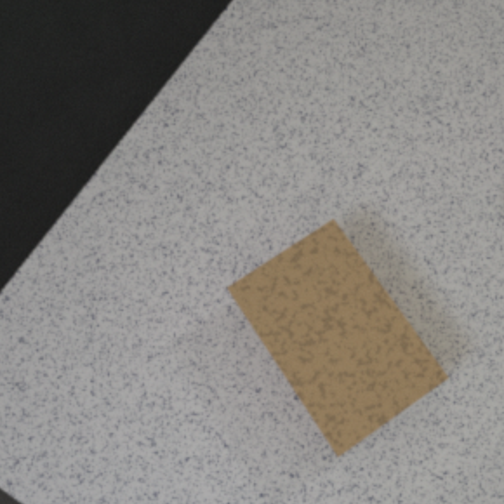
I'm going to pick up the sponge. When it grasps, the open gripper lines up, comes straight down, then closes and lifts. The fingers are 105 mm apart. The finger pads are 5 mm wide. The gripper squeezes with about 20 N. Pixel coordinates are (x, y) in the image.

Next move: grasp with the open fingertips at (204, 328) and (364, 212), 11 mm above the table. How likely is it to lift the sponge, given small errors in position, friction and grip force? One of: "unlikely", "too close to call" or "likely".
likely
